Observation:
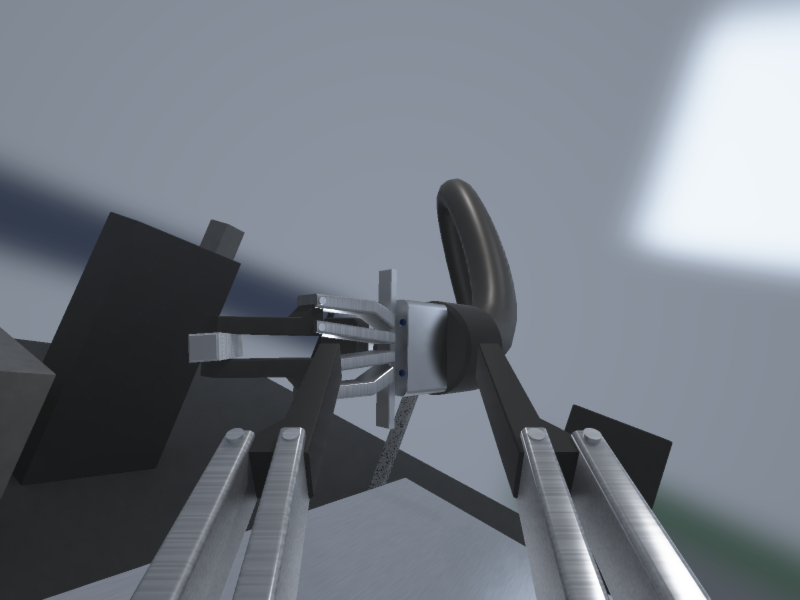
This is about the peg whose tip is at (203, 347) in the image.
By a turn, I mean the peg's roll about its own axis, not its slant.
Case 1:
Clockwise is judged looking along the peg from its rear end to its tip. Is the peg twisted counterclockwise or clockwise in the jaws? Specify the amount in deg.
clockwise, 5 deg

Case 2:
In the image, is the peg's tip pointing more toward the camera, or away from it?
toward
